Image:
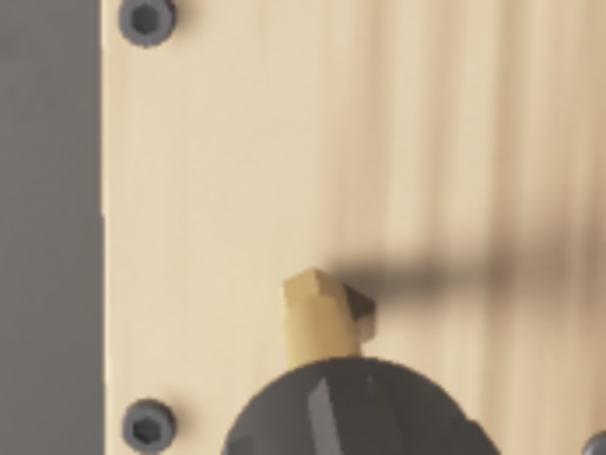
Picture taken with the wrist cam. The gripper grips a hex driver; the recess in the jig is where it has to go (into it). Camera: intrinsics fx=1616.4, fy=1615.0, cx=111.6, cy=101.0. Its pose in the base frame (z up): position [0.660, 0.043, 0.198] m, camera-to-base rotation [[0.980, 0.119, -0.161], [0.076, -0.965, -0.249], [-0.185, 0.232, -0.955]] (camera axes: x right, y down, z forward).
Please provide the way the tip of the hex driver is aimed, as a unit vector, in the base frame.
[-0.14, -0.01, -0.99]
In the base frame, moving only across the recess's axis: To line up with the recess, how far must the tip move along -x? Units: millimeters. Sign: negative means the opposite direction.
-3.9
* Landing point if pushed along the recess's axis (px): (311, 295)
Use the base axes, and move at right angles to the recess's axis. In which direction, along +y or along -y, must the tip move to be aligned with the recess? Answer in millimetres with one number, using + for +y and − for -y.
-2.3
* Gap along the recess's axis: 0.6 mm
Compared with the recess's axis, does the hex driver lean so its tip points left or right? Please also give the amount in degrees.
Left, 8°
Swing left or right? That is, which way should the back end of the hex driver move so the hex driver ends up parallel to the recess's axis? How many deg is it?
Left, 8°
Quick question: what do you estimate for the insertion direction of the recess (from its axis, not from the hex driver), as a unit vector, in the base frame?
[0.00, 0.00, -1.00]
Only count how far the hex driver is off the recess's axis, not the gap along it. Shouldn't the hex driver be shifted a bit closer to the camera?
No
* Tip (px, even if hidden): (311, 297)
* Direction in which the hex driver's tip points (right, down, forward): [0.04, -0.24, 0.97]
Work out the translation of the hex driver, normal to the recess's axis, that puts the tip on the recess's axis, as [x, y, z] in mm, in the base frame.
[3.9, -2.3, 0.0]
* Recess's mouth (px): (342, 318)
